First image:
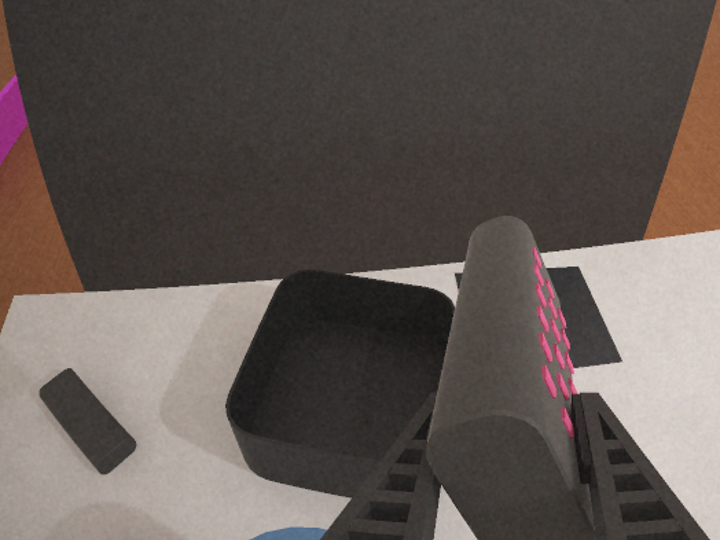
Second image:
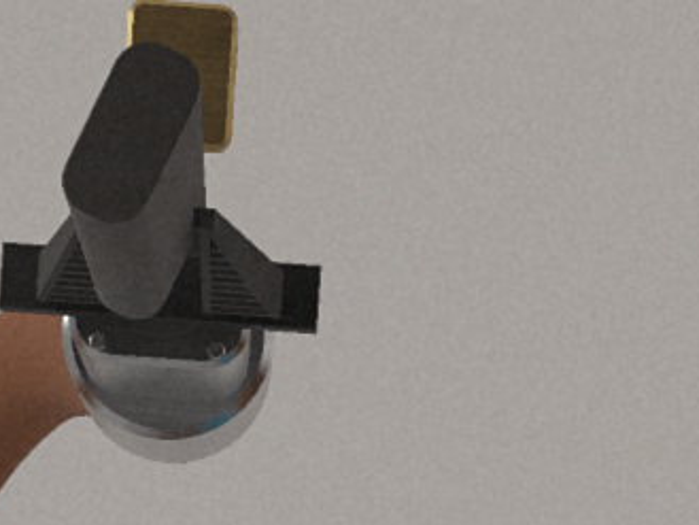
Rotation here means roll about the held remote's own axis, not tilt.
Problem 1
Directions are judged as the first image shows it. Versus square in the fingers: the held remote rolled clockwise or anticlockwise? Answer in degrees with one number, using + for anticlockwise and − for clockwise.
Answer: +21.5

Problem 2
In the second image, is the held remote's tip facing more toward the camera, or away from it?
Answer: Toward
